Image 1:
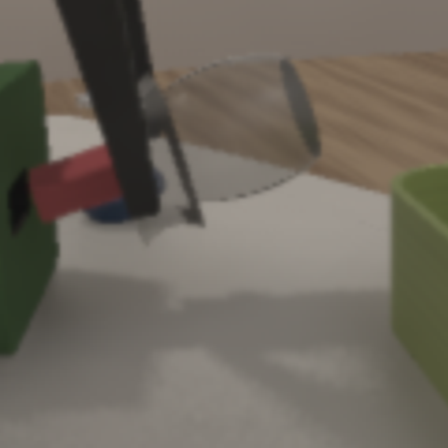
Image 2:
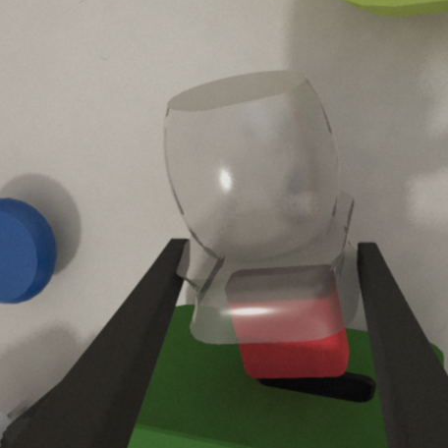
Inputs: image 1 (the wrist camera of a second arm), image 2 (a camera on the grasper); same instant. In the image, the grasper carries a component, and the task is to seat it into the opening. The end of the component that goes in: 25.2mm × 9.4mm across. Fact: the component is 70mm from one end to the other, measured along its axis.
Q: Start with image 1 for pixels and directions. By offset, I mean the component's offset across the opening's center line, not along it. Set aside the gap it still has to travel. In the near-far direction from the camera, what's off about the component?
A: It's too far from the camera.

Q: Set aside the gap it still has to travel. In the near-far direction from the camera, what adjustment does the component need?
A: Move it nearer the camera.

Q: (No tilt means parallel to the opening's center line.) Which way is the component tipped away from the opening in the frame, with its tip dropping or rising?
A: dropping

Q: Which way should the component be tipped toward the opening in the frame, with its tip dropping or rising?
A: rising

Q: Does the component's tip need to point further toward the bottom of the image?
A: No

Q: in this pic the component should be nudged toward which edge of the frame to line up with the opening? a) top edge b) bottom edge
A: b

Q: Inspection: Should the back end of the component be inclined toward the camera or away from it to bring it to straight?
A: The back end should be inclined 7.5° toward the camera.
